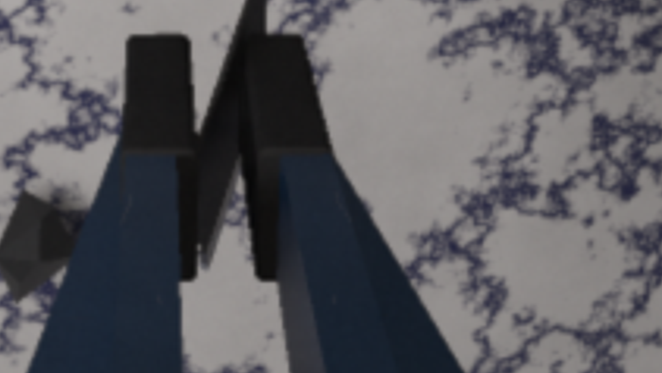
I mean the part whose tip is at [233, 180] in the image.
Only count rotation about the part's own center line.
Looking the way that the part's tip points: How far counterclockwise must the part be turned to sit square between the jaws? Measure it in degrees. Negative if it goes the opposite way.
20

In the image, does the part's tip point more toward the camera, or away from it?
away

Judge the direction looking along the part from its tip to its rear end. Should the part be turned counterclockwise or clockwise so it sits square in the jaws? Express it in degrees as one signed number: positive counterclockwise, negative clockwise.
-20

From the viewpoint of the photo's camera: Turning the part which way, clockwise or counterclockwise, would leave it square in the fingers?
counterclockwise
